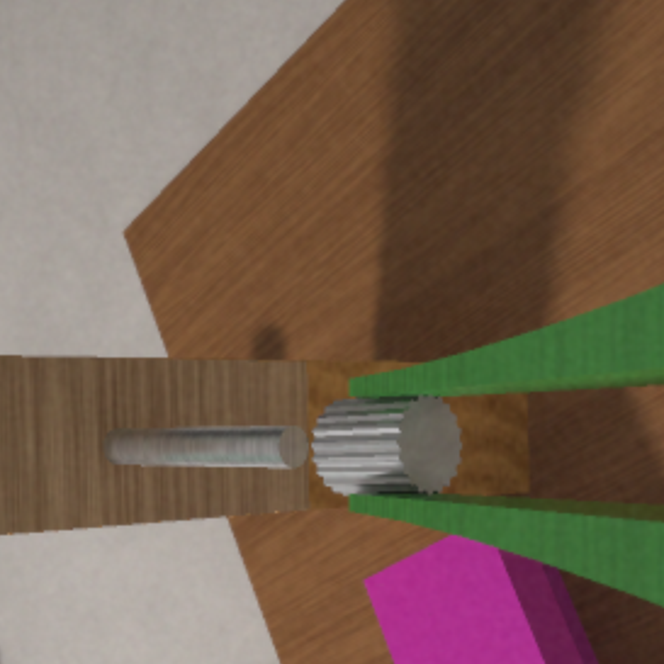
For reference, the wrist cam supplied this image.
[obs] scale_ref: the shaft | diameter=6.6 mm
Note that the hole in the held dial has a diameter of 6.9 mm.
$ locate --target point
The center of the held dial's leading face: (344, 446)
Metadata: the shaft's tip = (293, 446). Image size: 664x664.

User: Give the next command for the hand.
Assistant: It's lined up and straight, so guide it straight on.
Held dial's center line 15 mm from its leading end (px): (426, 444)
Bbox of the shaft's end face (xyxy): [278, 425, 308, 467]
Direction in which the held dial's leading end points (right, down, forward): [-0.60, 0.03, 0.80]
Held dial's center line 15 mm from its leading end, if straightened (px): (426, 446)
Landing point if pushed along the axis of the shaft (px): (293, 446)
